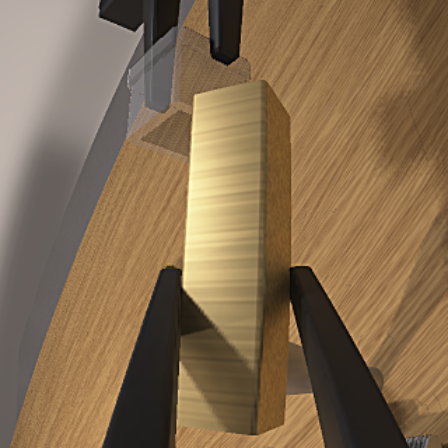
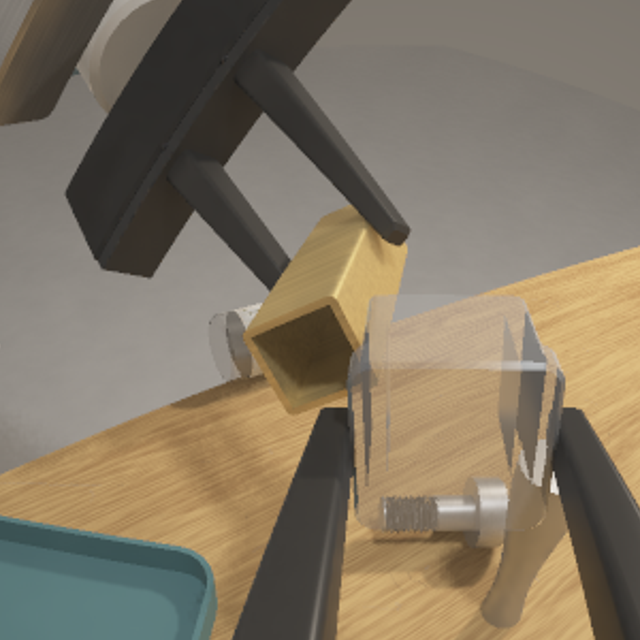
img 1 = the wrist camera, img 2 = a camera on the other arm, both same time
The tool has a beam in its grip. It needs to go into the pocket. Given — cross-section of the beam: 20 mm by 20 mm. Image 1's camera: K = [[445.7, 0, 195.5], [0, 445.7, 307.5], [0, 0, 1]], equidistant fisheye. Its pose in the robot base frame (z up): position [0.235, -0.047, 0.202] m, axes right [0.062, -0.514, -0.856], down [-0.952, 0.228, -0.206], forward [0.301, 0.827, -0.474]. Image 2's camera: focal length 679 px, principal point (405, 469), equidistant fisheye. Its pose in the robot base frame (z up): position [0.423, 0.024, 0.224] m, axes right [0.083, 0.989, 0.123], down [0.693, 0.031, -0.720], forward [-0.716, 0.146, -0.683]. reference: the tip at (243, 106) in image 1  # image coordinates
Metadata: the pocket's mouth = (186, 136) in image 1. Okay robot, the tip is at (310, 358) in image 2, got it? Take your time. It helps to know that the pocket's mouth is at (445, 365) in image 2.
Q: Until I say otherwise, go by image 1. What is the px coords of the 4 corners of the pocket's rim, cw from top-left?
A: (139, 139), (178, 109), (234, 134), (193, 158)
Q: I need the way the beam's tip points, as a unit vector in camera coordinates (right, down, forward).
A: [0.05, -0.99, 0.10]
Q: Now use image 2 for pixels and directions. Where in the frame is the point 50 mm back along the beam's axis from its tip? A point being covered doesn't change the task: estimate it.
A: (349, 268)
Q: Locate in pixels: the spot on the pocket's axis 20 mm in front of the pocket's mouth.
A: (440, 320)
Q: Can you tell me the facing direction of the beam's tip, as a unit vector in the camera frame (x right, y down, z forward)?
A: [-0.07, 0.59, -0.80]
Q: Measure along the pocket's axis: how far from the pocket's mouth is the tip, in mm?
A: 2 mm
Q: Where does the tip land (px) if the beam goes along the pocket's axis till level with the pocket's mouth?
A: (308, 364)
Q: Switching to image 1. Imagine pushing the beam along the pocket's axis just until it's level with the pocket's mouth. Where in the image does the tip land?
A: (242, 99)
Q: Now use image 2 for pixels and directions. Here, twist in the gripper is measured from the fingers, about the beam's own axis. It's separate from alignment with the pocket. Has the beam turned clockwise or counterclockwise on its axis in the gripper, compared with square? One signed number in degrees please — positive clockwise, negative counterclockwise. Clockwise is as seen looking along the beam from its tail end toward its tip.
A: -27
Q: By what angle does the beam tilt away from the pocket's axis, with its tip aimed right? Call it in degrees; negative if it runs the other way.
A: -4
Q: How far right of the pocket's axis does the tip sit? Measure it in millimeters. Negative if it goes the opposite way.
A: -25
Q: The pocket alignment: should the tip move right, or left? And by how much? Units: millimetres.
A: Right, 25 mm
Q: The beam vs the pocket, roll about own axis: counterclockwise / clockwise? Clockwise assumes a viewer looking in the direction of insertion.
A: Clockwise
